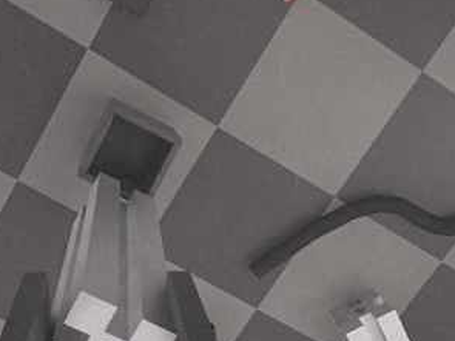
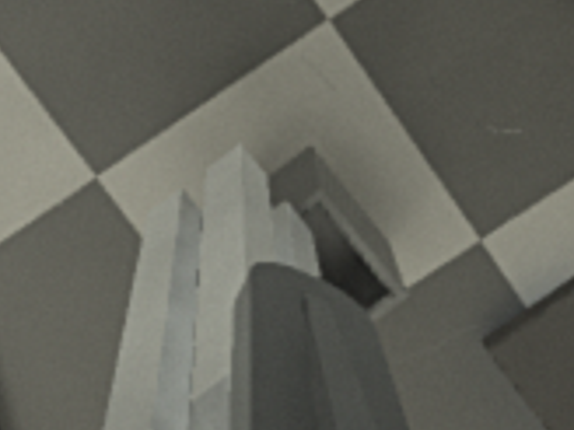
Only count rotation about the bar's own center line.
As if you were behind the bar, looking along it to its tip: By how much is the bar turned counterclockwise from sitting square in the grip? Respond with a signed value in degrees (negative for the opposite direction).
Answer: -27

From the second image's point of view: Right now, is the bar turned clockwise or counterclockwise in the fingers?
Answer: clockwise

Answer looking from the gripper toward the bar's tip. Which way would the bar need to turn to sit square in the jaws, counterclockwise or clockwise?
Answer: counterclockwise
